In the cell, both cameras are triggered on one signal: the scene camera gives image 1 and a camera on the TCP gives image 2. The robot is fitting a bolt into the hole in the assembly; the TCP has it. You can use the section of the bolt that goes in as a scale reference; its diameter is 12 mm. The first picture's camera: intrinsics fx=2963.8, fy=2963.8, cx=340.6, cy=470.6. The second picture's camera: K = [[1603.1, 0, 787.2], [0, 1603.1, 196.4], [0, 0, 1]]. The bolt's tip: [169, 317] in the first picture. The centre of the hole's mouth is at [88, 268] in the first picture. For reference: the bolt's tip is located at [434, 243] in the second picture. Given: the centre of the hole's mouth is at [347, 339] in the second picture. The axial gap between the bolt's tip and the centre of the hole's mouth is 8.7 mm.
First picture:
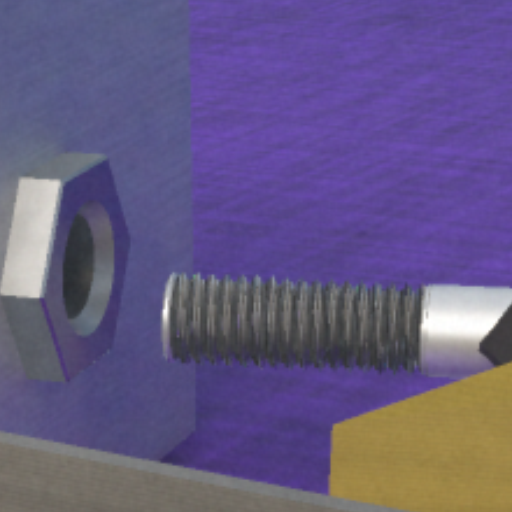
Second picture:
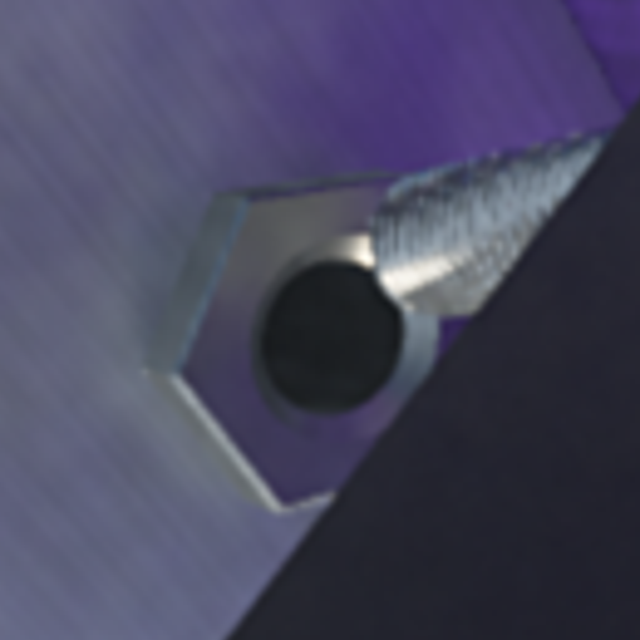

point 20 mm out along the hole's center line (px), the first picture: [238, 280]
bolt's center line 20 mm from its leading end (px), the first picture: [325, 325]
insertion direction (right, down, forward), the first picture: [-0.95, -0.10, 0.28]
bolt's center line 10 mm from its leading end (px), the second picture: [496, 233]
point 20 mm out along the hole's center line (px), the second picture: [486, 370]
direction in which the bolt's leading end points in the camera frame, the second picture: [-0.63, 0.09, 0.77]
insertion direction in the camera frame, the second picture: [-0.71, -0.05, 0.71]
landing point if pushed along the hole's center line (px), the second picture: [377, 235]
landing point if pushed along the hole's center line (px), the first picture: [105, 312]
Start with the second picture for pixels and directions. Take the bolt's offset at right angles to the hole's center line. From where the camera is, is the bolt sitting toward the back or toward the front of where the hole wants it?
back
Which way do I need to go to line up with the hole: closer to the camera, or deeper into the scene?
Closer to the camera.
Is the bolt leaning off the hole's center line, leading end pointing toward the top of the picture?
no
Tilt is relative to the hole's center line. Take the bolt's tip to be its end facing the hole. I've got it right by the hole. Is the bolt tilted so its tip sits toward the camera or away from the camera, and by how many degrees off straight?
Tip away from the camera, 7.2°
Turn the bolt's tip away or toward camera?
toward
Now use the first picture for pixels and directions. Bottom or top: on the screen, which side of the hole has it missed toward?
bottom
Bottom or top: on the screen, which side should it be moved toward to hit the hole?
top
